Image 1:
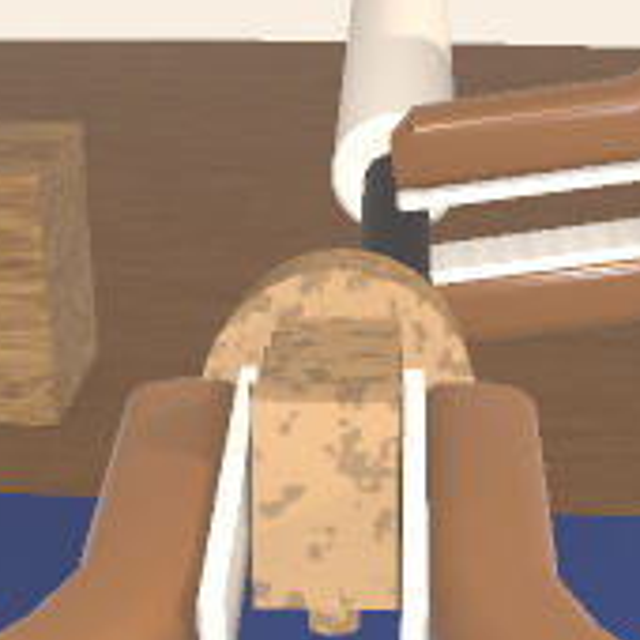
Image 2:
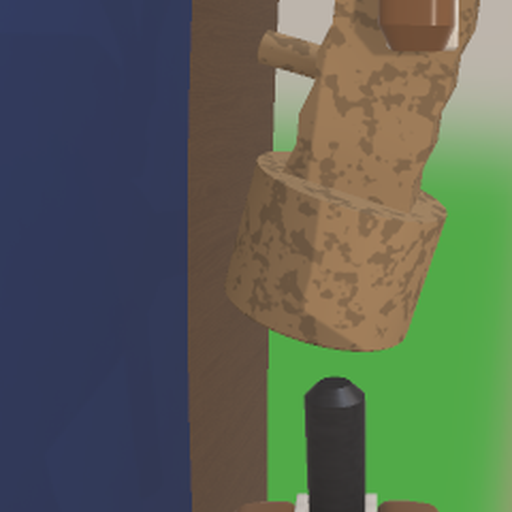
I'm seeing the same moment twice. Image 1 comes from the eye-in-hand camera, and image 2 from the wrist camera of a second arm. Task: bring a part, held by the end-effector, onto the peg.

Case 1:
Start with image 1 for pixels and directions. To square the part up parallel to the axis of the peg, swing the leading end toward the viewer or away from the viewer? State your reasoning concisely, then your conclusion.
Leading end at (342, 372)
30 mm back along its center line: (328, 479)
If it were straight, that would be at (323, 638)
The difference has a component of 144.0 px toward the viewer
At about 16.15 px/mm, that's 144.0 / 16.15 = 8.9 mm
Its rear end leans asin(8.9 / 30) = 17° that way, so its leading end points away from the viewer
=> toward

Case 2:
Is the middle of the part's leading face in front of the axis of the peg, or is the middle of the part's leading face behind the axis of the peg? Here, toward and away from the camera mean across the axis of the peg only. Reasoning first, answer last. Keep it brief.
Image 1: leading end at (342, 372), peg at (393, 306)
Image 2: leading end at (315, 308), peg at (334, 382)
Let g be the gap along the axis, d the offset away from image 1's camera, and s the offset to the right in image 1
s ≈ -3.3 mm
In image 1 it looks 4.5 mm out along the axis: 0.43 g + 0.9 d + 0.03 s = 4.5
In image 2 it looks 6.7 mm out along the axis: 0.93 g + 0.09 d - 0.36 s = 6.7
Solving: g = 5.7 mm, d = 2.4 mm
=> behind

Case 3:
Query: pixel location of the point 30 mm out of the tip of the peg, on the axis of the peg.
(389, 543)

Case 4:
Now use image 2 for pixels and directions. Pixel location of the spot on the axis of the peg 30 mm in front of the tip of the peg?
(329, 34)

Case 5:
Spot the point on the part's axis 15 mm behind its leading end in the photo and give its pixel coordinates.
(363, 150)

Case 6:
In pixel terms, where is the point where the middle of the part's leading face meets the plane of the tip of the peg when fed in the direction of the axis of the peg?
(317, 367)

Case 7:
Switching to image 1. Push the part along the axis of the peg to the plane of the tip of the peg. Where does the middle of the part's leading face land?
(345, 335)

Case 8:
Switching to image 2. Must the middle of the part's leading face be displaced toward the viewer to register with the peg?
yes

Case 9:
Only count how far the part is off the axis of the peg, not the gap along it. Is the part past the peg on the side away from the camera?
Yes
